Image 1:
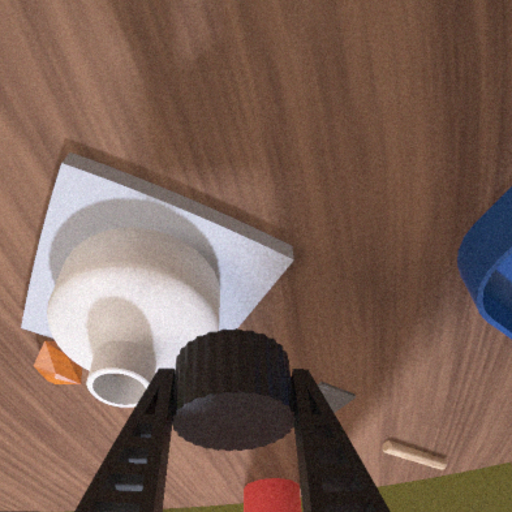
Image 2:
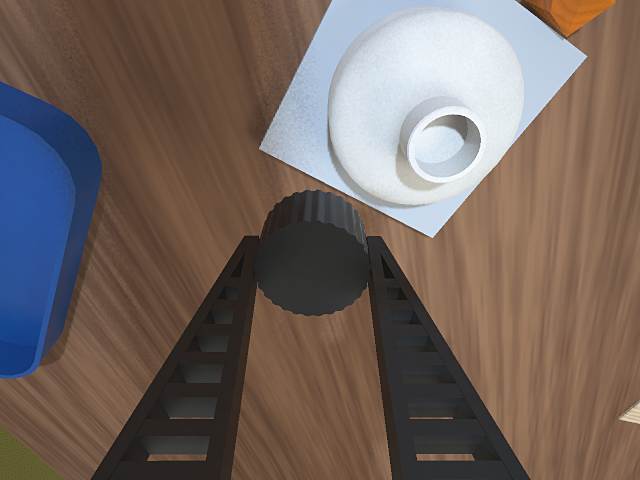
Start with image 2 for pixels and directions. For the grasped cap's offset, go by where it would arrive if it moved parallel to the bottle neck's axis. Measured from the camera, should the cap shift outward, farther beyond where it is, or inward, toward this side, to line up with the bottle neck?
Inward

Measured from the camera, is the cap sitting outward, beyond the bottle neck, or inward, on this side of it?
Outward

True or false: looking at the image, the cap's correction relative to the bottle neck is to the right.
True

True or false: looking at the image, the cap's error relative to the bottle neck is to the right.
False

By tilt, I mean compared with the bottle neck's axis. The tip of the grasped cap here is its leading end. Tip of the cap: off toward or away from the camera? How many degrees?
Away, 2°

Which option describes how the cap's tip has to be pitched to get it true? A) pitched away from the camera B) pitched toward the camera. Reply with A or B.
B

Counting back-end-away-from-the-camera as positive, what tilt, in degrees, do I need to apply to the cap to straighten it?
2 degrees
